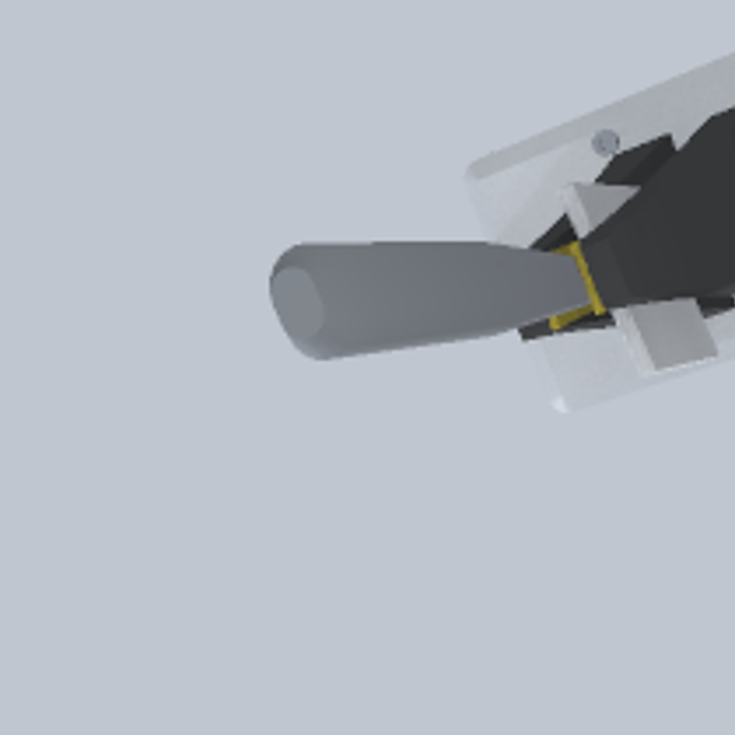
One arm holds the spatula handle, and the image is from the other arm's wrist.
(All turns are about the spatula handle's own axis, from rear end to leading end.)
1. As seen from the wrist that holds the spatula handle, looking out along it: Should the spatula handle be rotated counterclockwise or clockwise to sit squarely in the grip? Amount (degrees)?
counterclockwise, 4.6 deg
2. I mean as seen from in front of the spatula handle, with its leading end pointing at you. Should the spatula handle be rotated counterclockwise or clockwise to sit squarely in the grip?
clockwise
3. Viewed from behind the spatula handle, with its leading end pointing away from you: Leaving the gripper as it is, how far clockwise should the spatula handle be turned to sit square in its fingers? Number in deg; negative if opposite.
-4.6
